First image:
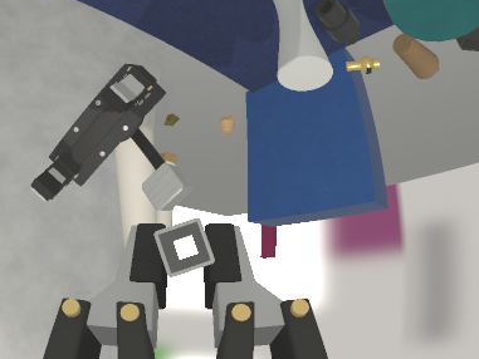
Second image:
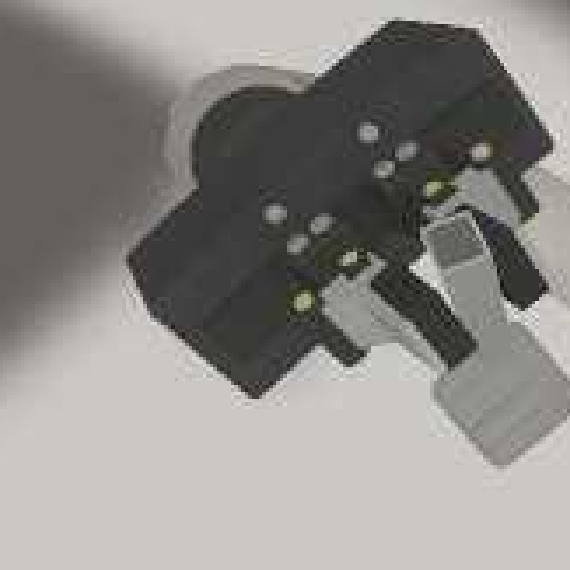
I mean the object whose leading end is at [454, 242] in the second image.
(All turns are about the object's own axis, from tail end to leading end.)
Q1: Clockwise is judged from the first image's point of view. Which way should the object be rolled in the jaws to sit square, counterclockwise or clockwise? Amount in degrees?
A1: 19° clockwise

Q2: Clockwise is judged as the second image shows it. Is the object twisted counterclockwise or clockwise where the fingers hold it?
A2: clockwise

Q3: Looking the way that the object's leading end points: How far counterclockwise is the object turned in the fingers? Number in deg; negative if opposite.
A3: 19
